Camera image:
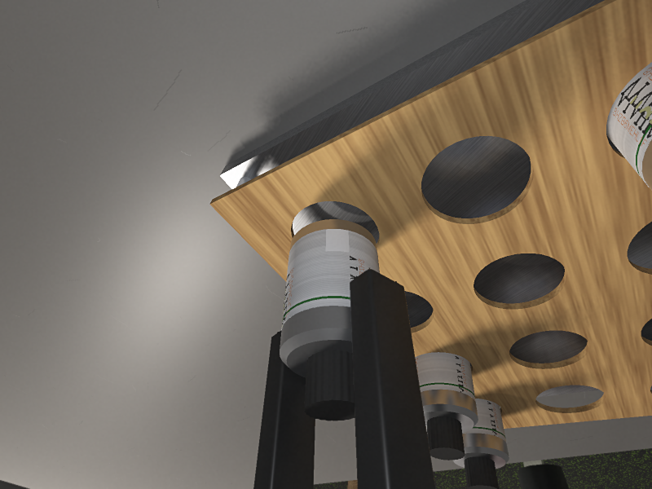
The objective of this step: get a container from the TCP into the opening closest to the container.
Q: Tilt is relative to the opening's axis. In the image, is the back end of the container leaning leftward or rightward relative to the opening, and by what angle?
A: Rightward, 7.4°

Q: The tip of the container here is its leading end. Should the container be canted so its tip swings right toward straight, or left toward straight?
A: Right

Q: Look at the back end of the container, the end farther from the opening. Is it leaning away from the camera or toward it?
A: Away

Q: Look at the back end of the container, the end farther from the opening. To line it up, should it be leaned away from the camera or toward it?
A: Toward it
